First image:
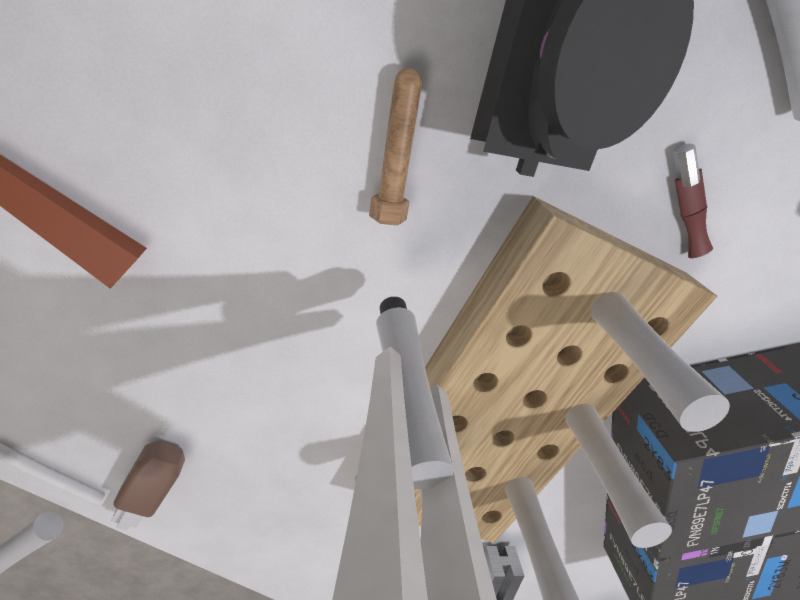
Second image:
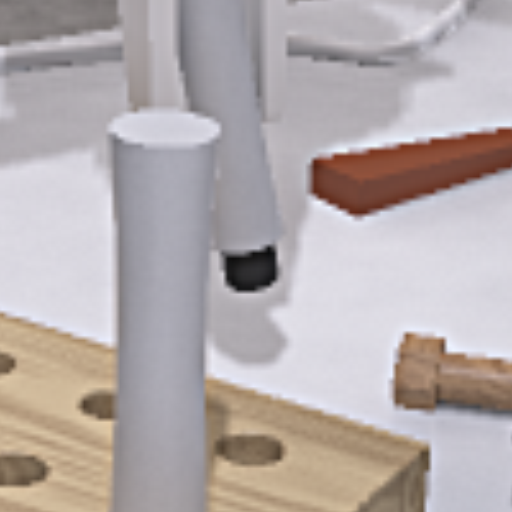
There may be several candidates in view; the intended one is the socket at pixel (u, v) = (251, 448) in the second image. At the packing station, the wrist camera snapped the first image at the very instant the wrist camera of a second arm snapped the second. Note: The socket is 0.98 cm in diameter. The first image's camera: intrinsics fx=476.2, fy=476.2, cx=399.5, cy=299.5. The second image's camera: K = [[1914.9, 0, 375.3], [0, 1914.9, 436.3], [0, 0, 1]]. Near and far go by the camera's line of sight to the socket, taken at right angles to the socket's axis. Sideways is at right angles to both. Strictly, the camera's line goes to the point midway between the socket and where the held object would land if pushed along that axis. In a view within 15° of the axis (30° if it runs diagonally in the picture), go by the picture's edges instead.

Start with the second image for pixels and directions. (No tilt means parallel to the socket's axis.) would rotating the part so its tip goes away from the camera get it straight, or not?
no

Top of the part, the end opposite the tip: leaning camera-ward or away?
Camera-ward

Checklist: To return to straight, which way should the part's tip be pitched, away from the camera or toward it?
The tip should be pitched 2° toward the camera.

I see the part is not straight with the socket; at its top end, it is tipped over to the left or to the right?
It is tipped to the left.

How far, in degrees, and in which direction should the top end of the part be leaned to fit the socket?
11° to the right

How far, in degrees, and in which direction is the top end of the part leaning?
11° to the left

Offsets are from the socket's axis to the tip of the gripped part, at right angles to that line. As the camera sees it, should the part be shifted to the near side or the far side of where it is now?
the near side
